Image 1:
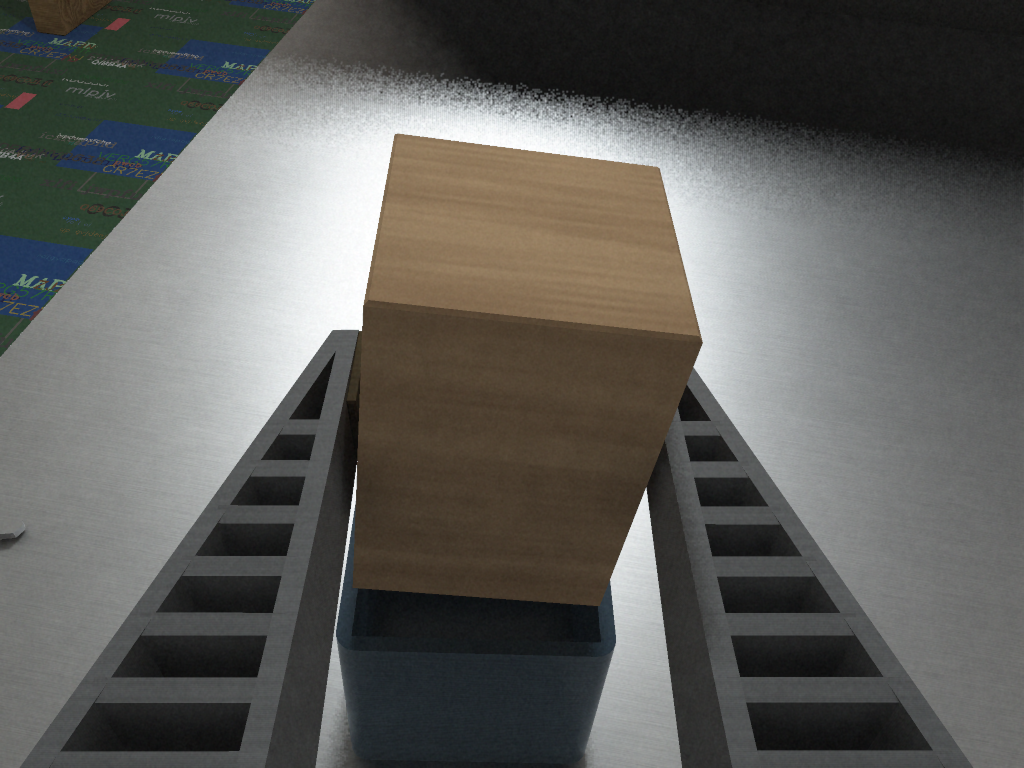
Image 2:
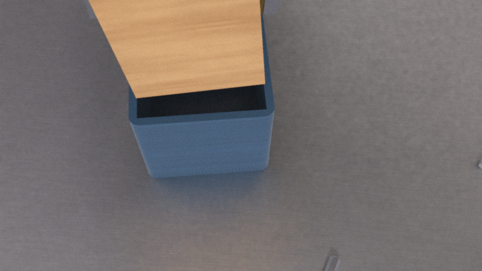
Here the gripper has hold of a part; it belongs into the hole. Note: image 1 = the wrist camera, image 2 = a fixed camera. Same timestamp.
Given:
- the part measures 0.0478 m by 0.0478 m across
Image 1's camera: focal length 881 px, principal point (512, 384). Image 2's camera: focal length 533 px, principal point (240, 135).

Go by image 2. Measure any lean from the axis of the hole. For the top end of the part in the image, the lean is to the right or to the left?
left

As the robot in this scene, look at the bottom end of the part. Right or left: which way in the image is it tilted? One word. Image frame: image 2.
right
